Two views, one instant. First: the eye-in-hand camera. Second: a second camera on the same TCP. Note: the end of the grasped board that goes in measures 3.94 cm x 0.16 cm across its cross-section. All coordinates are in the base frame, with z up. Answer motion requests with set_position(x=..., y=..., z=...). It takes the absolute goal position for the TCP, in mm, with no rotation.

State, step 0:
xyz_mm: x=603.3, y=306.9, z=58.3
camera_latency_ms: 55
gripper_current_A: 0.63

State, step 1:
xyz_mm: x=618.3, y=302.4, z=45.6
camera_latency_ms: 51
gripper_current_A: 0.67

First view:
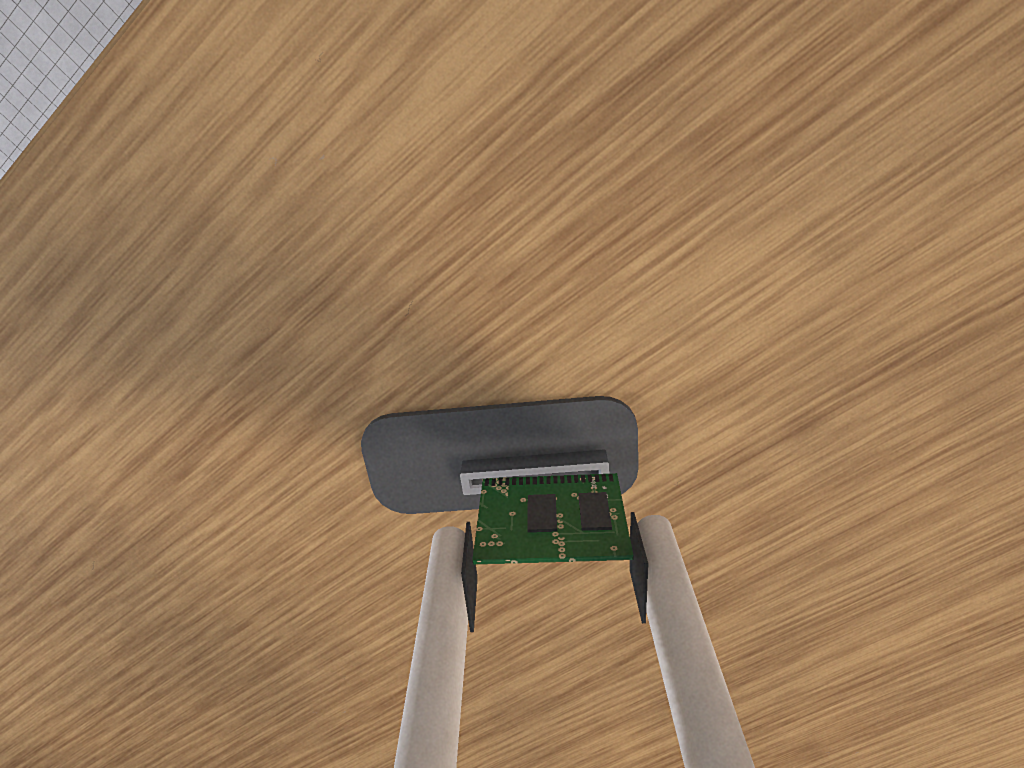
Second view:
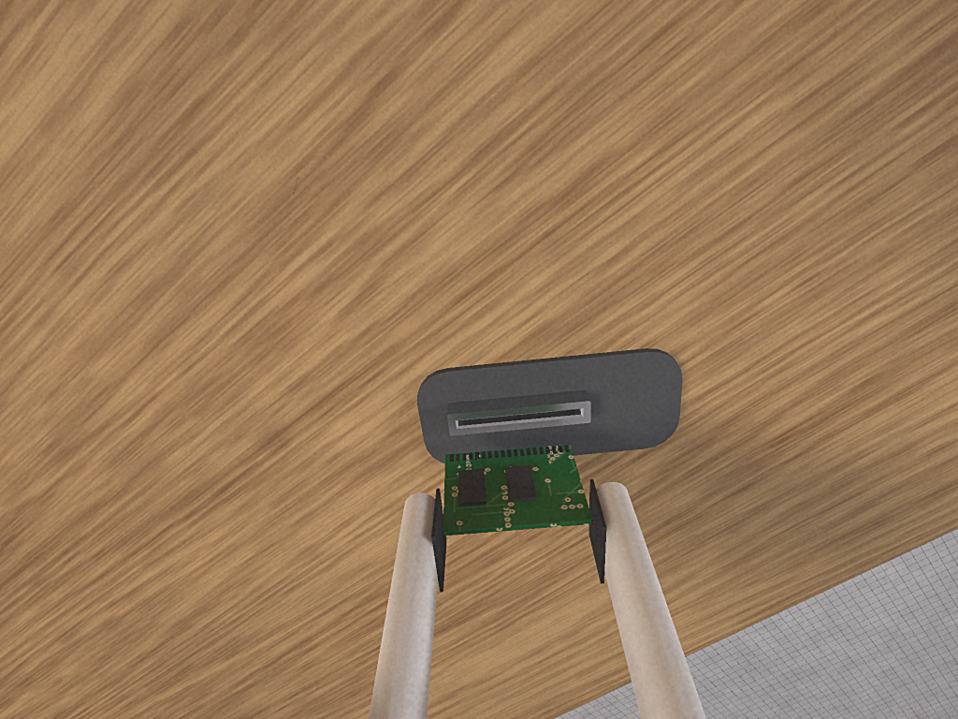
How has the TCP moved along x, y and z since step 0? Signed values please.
x=15.0, y=-4.5, z=-12.7
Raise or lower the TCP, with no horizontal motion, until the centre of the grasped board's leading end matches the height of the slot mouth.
set_position(x=618.3, y=302.4, z=37.4)
